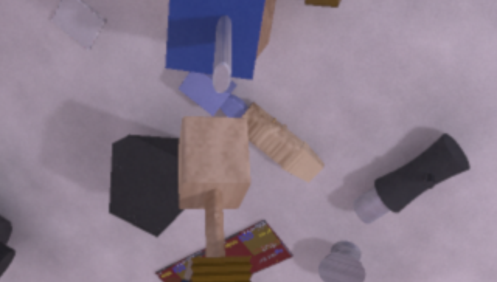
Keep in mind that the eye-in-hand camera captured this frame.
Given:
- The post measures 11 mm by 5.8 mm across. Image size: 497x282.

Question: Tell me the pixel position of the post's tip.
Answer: [221, 78]
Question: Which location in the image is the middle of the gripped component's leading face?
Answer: [211, 134]
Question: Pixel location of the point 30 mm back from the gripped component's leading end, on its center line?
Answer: [214, 242]
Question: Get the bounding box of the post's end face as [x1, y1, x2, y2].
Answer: [214, 65, 228, 92]
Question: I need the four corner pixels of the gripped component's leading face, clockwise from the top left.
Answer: [182, 115], [247, 117], [235, 150], [178, 149]
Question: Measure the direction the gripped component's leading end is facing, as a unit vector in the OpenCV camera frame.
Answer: [-0.08, -0.94, 0.33]
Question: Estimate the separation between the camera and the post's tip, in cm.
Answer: 18.2 cm
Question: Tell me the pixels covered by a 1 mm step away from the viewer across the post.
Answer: 2.8
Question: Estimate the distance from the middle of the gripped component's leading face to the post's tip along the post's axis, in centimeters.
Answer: 3.52 cm
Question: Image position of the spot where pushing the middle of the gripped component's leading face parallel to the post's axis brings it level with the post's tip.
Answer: [214, 79]
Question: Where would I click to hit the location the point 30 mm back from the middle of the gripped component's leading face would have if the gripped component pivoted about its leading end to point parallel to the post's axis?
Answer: [206, 201]
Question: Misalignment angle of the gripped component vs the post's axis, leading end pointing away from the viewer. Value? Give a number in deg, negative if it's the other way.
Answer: -35
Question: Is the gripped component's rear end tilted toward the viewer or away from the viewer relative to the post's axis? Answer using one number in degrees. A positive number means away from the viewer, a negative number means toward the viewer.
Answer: 35
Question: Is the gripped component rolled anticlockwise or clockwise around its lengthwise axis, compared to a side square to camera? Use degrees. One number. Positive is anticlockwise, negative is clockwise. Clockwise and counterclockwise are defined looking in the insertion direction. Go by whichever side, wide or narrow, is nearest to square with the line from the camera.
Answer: -7
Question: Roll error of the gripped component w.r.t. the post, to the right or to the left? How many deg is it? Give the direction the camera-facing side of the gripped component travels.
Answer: 0°
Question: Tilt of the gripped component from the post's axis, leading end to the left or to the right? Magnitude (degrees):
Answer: left, 5°
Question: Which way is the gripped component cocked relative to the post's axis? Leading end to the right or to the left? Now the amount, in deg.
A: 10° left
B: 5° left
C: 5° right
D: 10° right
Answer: B
